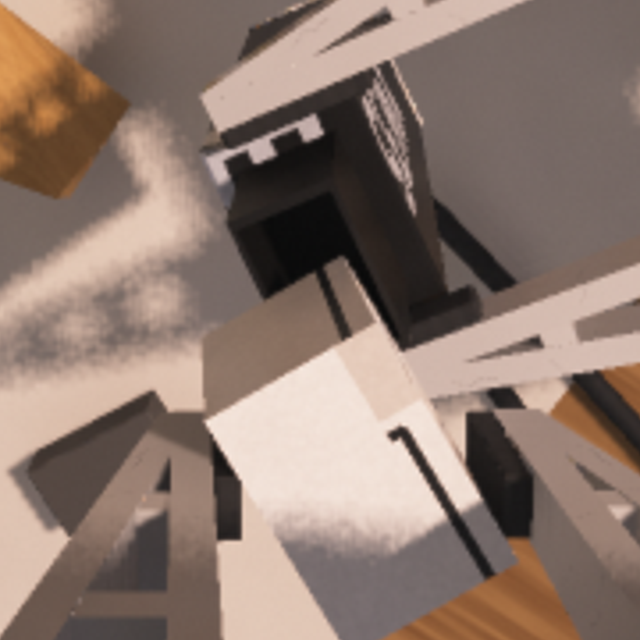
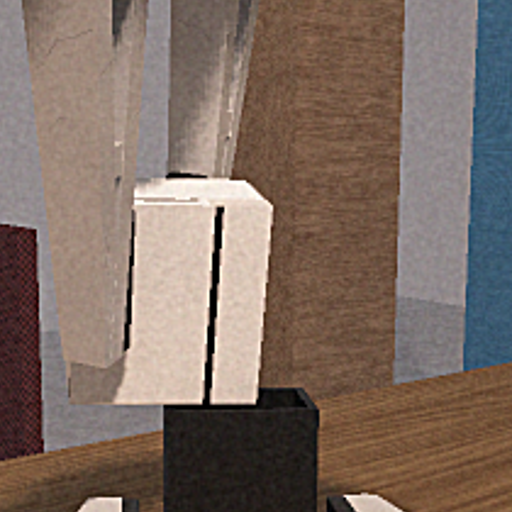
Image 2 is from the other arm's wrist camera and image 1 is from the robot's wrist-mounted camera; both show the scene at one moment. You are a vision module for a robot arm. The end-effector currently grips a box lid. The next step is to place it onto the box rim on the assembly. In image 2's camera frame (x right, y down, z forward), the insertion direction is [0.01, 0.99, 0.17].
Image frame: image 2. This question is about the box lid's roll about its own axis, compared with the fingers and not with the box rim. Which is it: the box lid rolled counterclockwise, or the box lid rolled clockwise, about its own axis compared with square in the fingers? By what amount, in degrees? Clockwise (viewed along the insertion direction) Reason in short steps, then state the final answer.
Across its leading end, its midline runs from [66, 381] to [242, 381]
Square in the fingers, that would run from [76, 365] to [240, 398]
So it's rolled about 30° counterclockwise
So: counterclockwise, 30 degrees
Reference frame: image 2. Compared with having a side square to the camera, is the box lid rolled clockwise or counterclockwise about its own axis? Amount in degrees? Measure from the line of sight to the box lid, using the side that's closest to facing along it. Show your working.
Across its leading end, its midline runs from [66, 381] to [242, 381]
Square to the camera, that would run from [67, 376] to [244, 386]
So it's rolled about 8° counterclockwise
So: counterclockwise, 8 degrees
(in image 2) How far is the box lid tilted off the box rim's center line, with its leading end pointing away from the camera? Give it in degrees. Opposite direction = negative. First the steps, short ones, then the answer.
If it were straight, the box lid would be seen about 76° from end-on
It's seen about 68° from end-on
Its back end leans 76 - 68 = 8° towards the camera, so its leading end points away from the camera
So: 8
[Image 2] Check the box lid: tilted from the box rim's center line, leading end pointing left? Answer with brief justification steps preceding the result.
Leading end at [155, 381]
20 mm back along its center line: [163, 234]
If it were straight, that would be at [154, 230]
The difference has a component of 9.1 px right
At about 7.84 px/mm, that's 9.1 / 7.84 = 1.2 mm
Its back end leans asin(1.2 / 20) = 3° that way, so its leading end points left
So: yes
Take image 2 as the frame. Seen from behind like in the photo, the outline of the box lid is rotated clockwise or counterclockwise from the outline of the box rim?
counterclockwise
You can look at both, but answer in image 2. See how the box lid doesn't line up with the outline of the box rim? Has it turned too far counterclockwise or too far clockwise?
counterclockwise
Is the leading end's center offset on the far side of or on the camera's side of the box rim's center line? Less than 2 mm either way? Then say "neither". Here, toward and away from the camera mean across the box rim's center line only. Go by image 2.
far side
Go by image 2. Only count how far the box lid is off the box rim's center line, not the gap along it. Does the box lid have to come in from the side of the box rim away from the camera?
Yes
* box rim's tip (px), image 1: [319, 284]
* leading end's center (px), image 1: [331, 395]
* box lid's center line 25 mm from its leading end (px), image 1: [361, 489]
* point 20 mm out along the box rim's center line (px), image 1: [312, 363]
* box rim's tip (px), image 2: [237, 399]
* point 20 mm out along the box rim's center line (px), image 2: [239, 244]
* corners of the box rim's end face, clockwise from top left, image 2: [162, 389], [302, 387], [319, 409], [167, 411]
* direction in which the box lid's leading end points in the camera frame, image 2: [-0.04, 0.95, 0.31]
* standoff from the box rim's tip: 1.7 mm
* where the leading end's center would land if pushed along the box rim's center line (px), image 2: [155, 393]
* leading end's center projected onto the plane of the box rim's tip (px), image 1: [331, 389]
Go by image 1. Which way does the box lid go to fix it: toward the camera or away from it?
Toward the camera, 10.9 mm.
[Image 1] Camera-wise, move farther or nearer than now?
Nearer
